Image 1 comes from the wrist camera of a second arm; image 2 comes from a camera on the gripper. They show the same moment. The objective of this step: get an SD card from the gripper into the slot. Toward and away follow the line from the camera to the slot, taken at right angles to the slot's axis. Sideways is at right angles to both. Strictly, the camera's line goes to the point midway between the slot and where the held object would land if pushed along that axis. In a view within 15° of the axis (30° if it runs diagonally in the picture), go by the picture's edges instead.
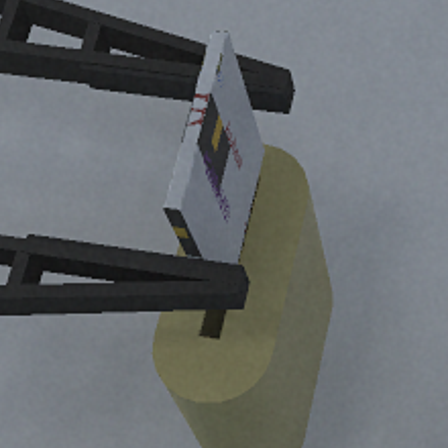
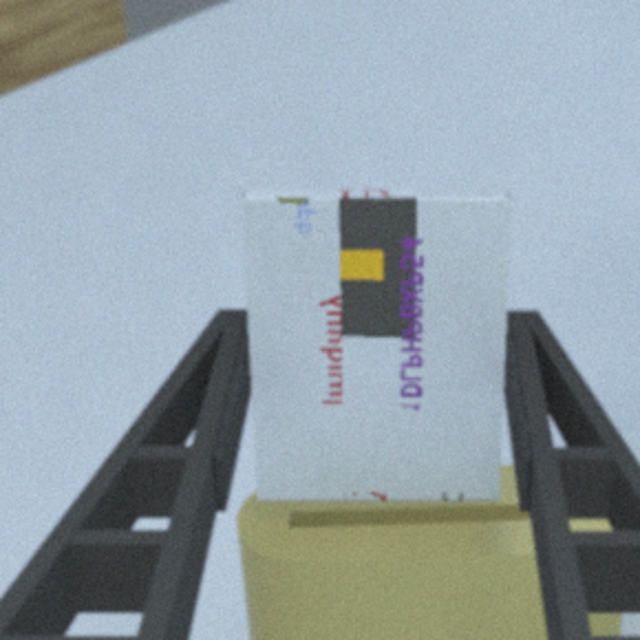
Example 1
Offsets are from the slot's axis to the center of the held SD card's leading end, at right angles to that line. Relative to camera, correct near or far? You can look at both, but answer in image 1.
Near
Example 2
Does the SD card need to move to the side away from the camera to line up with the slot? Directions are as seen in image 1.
No
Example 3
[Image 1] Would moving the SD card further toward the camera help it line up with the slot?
Yes
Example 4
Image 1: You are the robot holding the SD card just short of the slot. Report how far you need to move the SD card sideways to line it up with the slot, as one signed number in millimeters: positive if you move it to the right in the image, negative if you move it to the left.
-2.4 mm
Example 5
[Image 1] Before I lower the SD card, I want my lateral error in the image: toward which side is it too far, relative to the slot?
The right.
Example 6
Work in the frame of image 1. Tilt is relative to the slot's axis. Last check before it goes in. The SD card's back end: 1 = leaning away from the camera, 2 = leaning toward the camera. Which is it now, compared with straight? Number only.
2
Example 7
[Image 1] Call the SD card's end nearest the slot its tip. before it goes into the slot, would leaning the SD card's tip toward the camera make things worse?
no
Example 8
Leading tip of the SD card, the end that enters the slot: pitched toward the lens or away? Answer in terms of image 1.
Away
